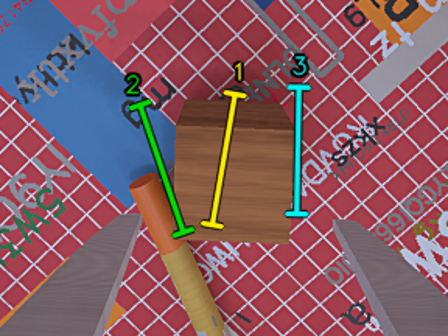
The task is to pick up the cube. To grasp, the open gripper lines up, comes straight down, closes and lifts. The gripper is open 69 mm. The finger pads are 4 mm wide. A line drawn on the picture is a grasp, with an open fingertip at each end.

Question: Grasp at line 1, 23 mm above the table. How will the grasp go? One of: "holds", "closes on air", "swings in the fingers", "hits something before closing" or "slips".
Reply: holds
